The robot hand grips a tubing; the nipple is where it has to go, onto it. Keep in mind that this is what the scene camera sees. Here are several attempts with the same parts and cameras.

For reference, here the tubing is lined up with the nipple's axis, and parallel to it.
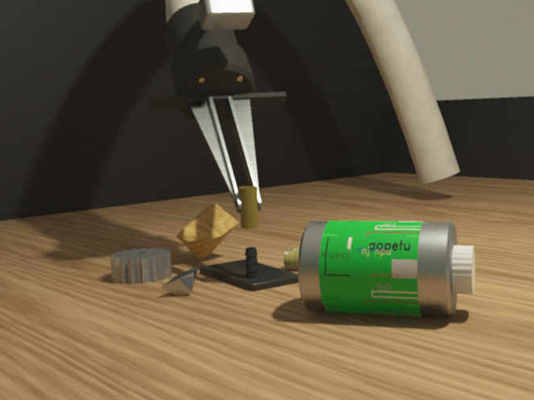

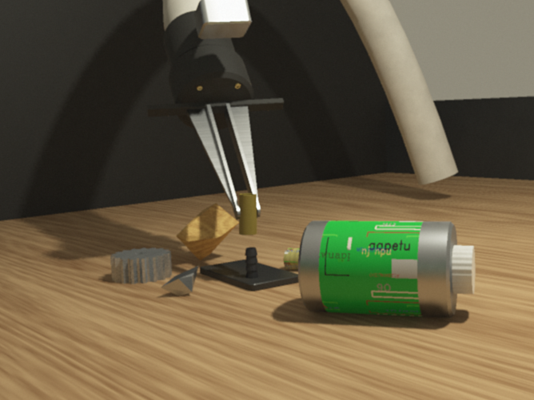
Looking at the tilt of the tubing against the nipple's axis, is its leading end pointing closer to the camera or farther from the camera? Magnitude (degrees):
1° closer
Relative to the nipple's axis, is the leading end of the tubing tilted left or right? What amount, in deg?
3° left
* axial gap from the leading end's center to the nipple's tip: 10 mm

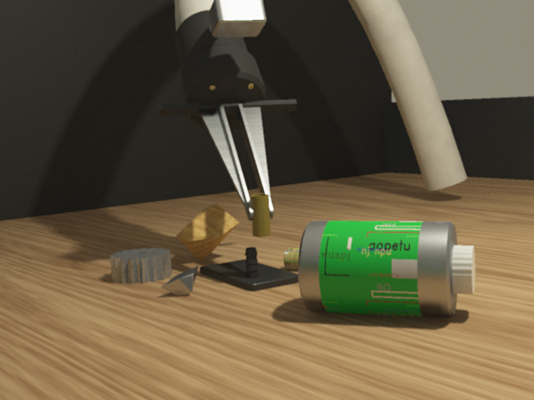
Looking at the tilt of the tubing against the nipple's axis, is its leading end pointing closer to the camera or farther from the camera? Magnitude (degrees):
2° farther
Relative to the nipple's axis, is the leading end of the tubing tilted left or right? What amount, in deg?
0°
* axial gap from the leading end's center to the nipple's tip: 10 mm

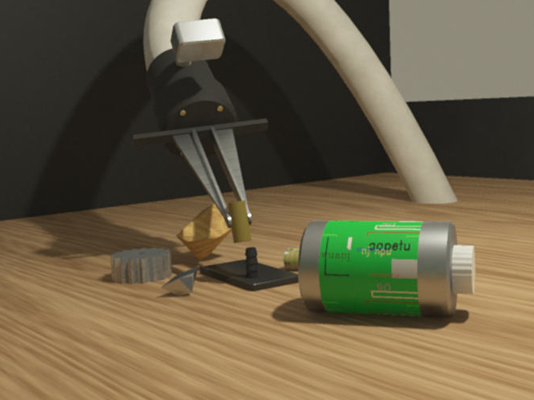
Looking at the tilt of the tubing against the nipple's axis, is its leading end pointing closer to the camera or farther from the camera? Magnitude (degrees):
8° closer
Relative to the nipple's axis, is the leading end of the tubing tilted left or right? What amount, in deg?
7° right
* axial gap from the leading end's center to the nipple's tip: 5 mm

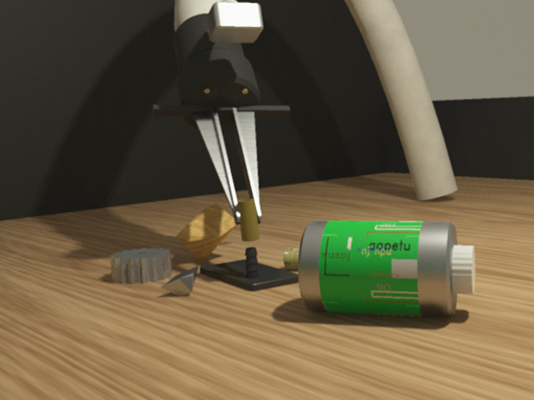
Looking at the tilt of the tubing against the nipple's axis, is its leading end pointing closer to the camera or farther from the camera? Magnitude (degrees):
0°
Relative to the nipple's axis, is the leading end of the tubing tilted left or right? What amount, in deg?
4° right
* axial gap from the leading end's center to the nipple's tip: 6 mm
